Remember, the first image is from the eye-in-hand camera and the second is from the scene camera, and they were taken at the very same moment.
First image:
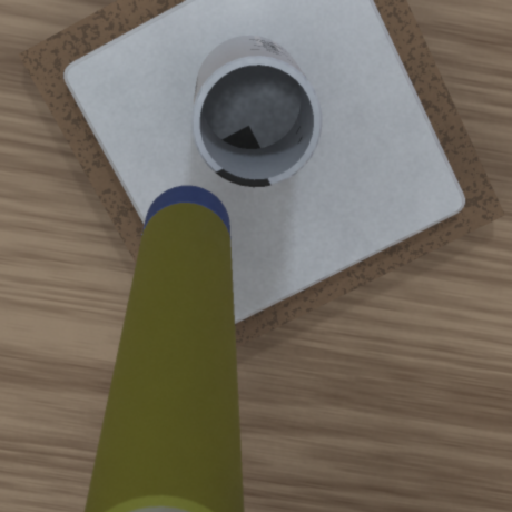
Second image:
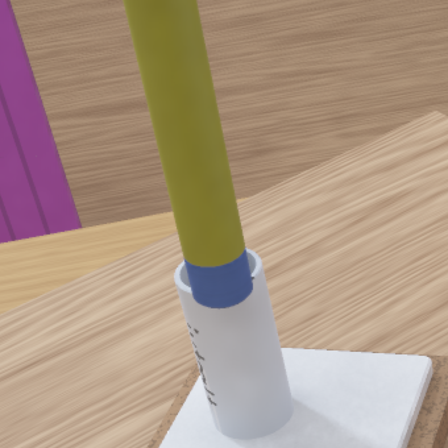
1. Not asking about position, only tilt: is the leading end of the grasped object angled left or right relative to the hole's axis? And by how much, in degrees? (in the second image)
Left, 1°
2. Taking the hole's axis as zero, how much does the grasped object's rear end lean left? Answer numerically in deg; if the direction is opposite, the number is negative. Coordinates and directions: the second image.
-1
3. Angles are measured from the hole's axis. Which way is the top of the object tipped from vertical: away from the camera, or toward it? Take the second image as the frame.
toward
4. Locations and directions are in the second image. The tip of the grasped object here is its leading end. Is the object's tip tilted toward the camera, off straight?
No.
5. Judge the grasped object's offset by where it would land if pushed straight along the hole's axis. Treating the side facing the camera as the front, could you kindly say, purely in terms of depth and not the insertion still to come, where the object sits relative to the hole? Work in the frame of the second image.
In front of it
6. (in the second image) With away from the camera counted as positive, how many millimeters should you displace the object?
21.9 mm
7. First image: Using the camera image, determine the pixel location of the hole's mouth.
(256, 122)
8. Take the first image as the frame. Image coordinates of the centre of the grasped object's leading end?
(187, 225)
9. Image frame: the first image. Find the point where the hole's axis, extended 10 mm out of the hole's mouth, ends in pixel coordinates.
(258, 131)
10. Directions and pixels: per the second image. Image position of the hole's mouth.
(218, 268)
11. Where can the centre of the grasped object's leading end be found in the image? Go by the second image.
(223, 292)
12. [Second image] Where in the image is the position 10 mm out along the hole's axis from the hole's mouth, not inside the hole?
(210, 237)
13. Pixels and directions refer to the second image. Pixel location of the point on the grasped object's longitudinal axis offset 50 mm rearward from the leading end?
(186, 121)
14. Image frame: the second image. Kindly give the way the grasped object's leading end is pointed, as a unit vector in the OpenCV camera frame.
[0.03, 0.76, 0.65]
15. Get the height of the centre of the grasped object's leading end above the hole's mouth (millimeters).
6.1 mm
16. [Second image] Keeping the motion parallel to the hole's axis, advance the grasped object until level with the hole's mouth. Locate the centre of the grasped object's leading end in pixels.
(228, 312)
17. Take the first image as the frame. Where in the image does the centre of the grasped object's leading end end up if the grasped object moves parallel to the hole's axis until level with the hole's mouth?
(188, 218)
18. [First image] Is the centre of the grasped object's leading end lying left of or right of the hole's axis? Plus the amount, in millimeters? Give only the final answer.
Left, 12.7 mm
